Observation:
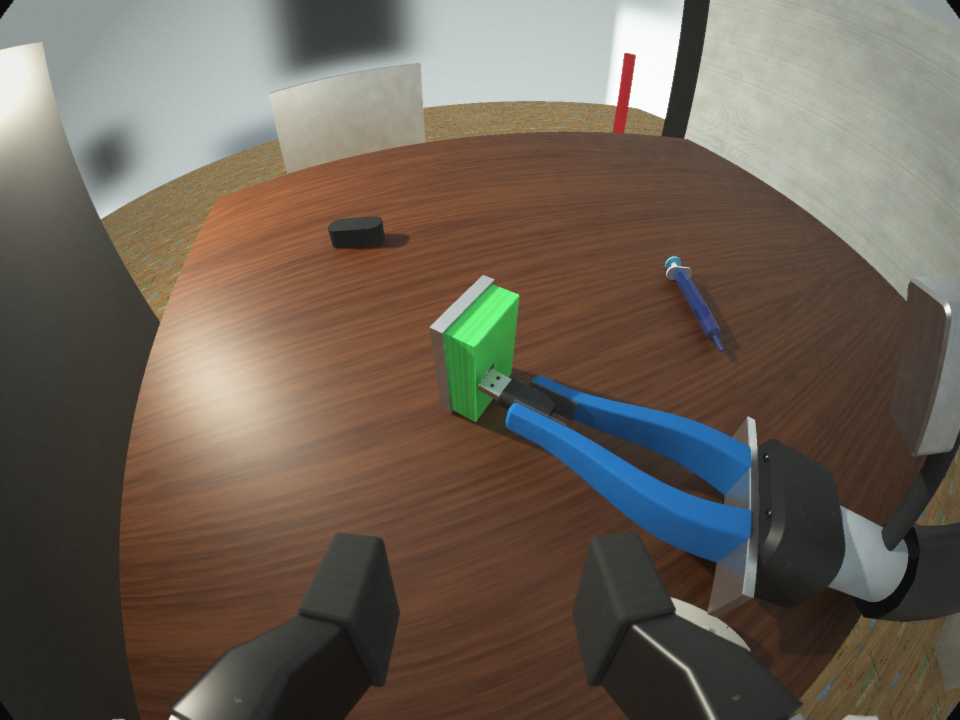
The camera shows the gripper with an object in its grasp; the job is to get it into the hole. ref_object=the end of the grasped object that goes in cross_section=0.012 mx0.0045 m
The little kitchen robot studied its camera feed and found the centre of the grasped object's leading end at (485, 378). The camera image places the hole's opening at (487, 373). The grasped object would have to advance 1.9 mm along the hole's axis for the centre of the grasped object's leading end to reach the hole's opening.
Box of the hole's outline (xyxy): [481, 362, 494, 384]
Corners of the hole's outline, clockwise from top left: (494, 362), (493, 368), (481, 384), (481, 379)
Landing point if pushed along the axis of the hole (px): (481, 377)

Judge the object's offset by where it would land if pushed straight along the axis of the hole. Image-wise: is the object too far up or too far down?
Too far down

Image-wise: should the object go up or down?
Up
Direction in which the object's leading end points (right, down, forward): [-0.82, -0.45, 0.35]

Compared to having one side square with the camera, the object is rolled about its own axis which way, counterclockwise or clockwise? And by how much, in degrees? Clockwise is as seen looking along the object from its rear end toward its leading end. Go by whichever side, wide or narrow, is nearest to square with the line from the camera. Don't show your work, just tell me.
Clockwise, 32 deg

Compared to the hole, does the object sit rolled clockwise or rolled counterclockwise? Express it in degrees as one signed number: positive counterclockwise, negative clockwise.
1

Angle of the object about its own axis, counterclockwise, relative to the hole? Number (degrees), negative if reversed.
1

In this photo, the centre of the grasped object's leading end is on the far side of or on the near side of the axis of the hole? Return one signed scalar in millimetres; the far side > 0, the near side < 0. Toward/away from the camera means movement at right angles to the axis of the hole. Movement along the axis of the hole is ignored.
-6
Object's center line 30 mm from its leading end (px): (538, 409)

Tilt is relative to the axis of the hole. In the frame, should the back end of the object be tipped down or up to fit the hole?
up

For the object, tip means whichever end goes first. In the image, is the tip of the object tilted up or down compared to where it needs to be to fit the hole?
up

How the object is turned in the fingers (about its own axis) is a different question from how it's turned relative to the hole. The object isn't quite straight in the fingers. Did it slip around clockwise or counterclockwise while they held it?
It slipped around counterclockwise, 14 degrees.

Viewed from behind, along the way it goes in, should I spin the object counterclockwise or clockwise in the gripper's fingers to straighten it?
clockwise
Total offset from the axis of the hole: 6 mm
